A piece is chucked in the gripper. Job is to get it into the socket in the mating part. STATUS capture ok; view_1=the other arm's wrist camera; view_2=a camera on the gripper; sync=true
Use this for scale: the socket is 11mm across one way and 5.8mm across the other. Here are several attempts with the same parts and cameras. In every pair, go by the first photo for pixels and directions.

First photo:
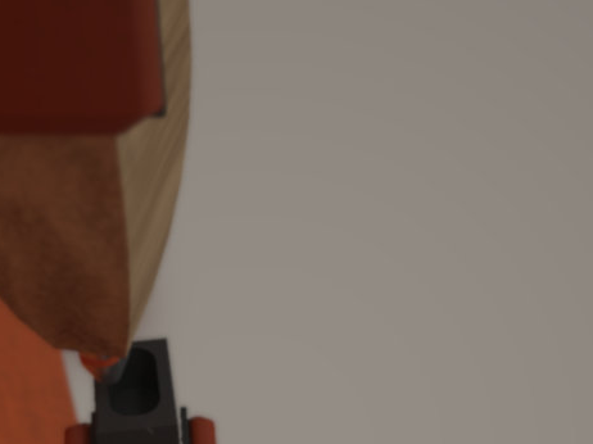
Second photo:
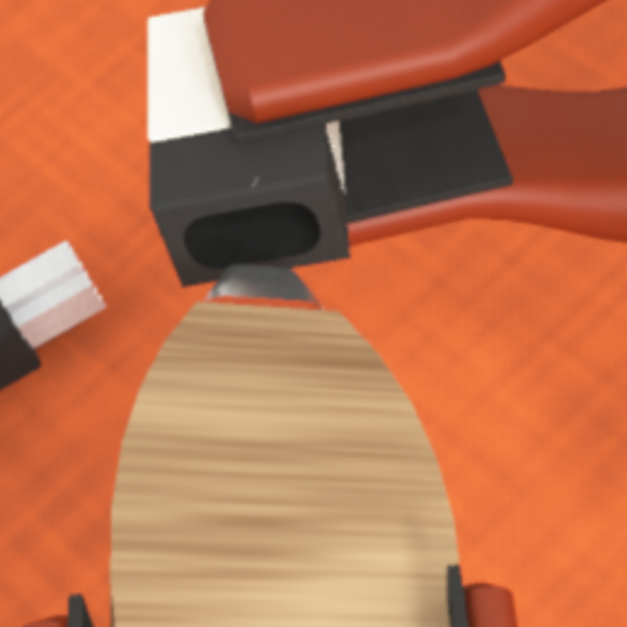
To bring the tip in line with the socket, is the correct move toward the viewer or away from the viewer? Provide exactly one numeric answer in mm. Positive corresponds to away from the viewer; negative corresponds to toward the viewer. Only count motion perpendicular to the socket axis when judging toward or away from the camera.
0.0

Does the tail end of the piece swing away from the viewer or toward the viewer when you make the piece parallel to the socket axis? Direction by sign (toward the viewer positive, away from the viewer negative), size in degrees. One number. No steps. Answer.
0

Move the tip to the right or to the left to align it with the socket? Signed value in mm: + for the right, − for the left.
2.0

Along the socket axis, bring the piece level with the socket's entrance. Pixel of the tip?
[115, 383]

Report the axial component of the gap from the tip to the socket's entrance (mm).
2.9

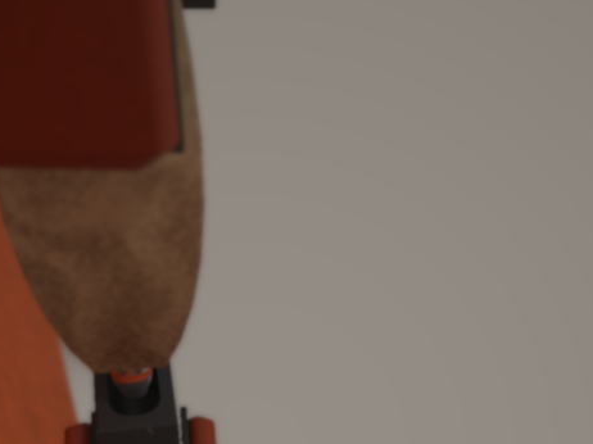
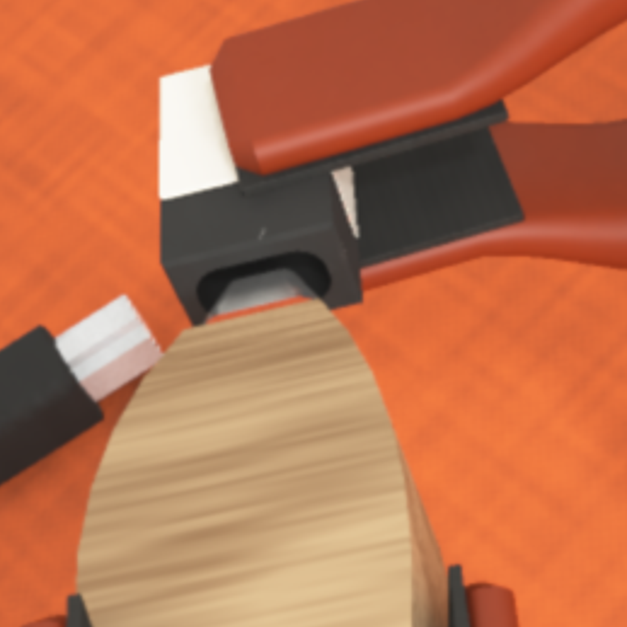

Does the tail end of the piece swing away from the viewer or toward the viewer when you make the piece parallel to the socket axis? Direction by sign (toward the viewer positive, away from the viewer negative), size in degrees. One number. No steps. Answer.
0

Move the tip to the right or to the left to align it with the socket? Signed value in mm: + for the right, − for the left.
-0.1

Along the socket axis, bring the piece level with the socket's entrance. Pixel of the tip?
[133, 380]

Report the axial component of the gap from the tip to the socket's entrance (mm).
0.2

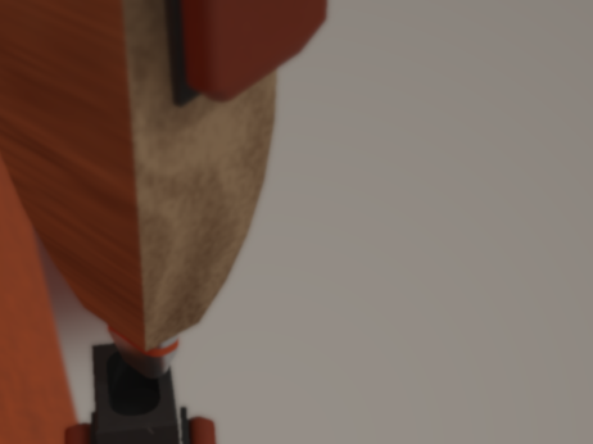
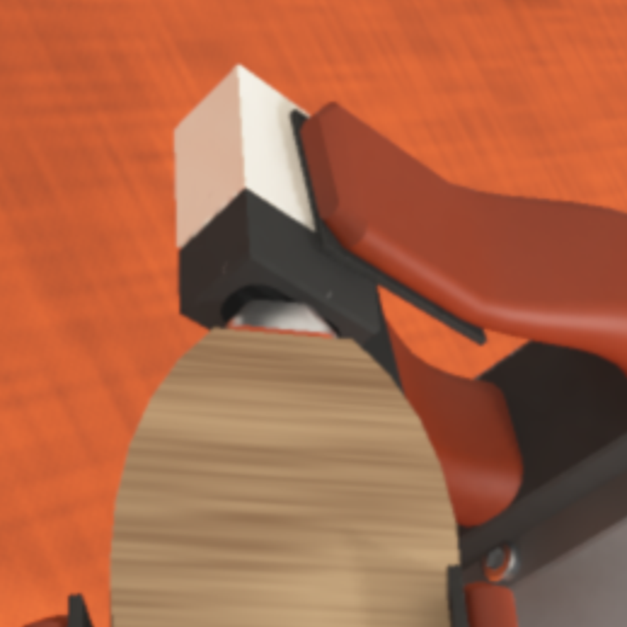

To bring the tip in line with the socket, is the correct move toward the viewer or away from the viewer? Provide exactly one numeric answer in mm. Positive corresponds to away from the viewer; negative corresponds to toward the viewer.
-1.5

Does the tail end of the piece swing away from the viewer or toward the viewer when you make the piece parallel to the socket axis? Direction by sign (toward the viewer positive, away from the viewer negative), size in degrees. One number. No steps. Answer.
6

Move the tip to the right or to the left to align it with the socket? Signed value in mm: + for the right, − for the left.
-1.6

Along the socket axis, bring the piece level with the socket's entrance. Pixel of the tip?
[145, 370]

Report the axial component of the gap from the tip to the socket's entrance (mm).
1.0

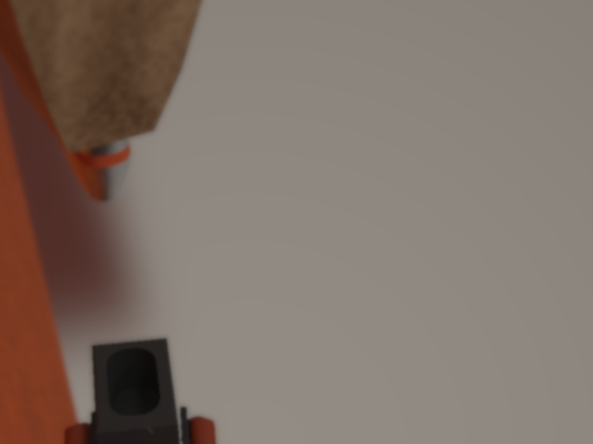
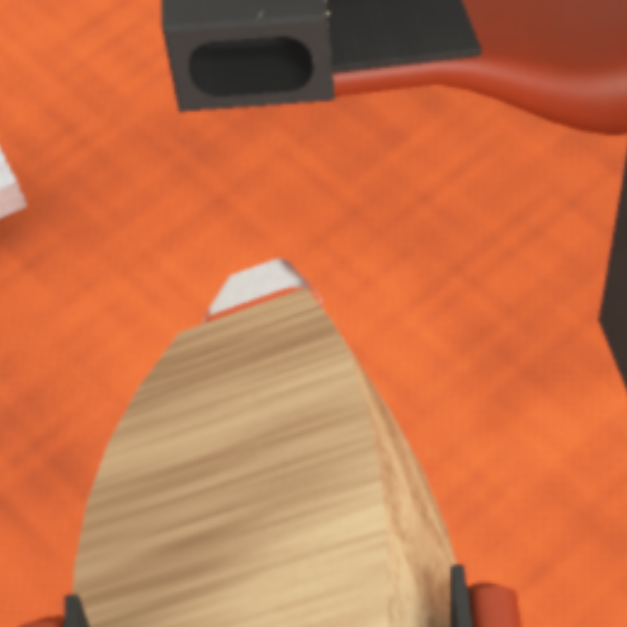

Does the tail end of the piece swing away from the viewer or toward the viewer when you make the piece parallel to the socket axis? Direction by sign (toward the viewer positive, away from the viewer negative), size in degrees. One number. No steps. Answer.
0

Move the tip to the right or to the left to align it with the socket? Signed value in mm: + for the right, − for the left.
0.6

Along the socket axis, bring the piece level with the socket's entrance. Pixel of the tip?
[127, 380]

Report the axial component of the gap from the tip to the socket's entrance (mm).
25.4

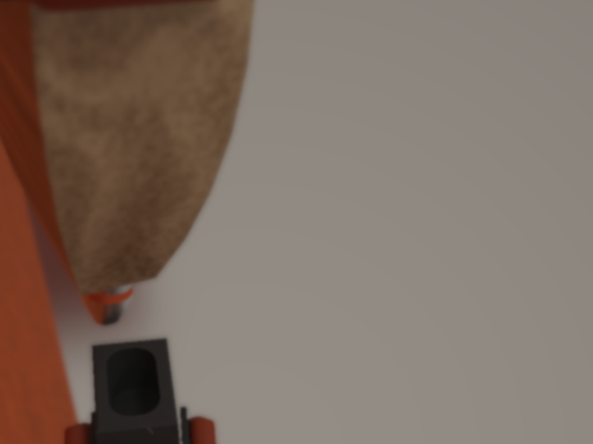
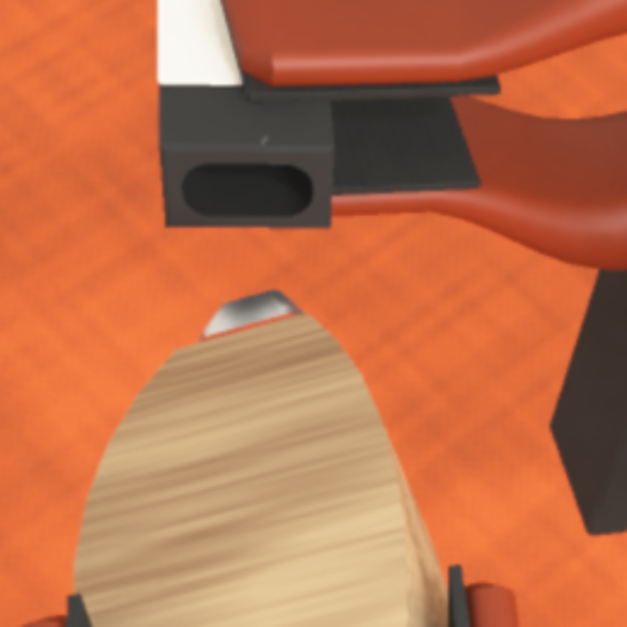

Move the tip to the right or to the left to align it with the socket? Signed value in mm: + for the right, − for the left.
2.2

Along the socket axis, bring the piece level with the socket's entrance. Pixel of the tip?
[113, 383]

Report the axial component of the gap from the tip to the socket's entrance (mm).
11.3
